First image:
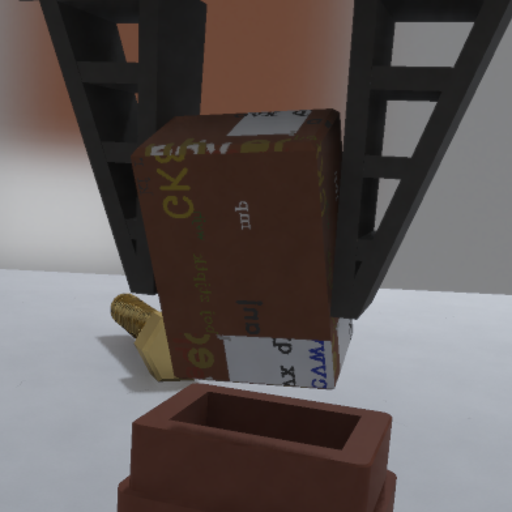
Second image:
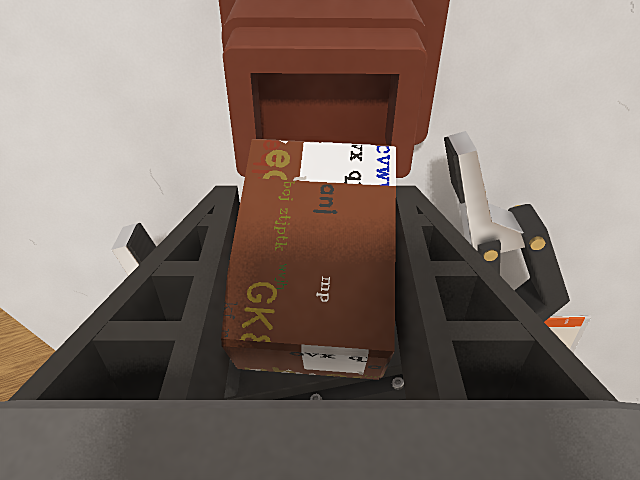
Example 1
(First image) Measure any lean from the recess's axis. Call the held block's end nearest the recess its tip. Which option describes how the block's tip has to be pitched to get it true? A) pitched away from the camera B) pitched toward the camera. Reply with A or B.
B
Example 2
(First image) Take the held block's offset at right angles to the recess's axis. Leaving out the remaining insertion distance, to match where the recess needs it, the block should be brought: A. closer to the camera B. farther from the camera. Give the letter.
B
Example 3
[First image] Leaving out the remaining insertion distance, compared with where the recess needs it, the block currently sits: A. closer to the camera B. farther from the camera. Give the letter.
A
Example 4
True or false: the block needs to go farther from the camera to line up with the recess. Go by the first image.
True
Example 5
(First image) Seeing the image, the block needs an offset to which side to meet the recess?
The right
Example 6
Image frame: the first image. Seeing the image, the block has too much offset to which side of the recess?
The left
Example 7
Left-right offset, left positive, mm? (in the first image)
1.2 mm
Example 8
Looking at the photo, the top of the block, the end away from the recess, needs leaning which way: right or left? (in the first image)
right
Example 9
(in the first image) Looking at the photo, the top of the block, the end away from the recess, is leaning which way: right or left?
left
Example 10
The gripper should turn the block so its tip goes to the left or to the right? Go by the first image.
So the tip goes to the left.
